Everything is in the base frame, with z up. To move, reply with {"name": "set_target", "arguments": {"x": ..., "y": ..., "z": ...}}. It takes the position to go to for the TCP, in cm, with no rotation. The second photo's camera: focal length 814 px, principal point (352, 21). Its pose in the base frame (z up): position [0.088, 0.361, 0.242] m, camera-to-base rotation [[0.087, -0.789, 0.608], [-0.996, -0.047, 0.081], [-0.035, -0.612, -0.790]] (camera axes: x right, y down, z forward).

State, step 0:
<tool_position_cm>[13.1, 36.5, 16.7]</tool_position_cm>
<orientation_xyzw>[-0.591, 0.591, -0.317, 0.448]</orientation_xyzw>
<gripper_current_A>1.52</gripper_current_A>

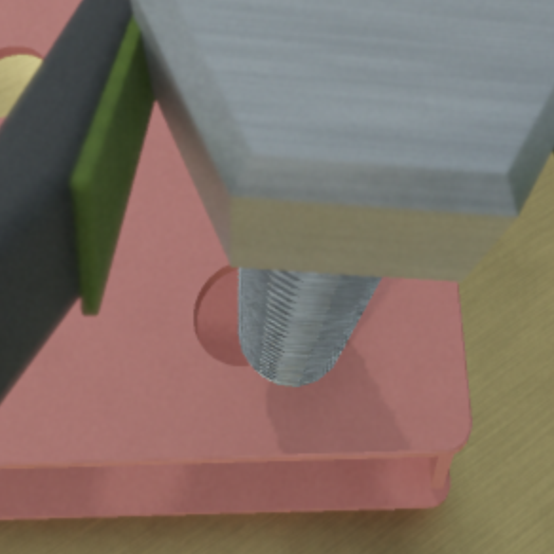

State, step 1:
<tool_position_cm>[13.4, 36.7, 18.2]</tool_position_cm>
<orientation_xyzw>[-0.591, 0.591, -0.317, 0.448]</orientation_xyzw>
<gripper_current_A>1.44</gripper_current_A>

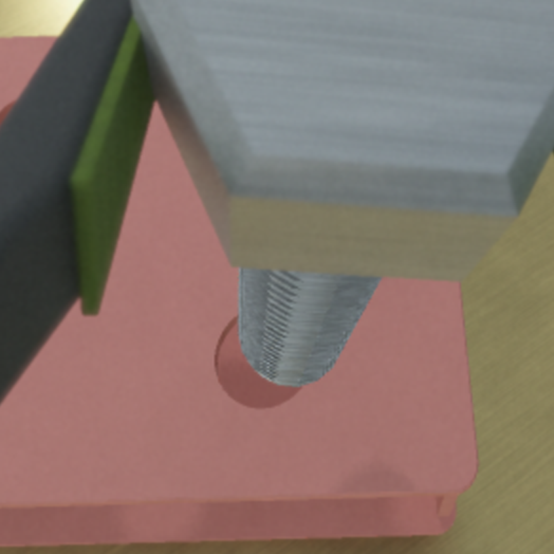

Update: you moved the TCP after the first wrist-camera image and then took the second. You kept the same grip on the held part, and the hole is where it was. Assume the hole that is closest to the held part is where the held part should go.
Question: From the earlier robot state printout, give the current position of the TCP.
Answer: [13.4, 36.7, 18.2]
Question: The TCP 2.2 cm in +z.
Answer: {"name": "set_target", "arguments": {"x": 13.4, "y": 36.7, "z": 20.4}}
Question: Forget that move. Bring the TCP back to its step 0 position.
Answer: {"name": "set_target", "arguments": {"x": 13.1, "y": 36.5, "z": 16.7}}
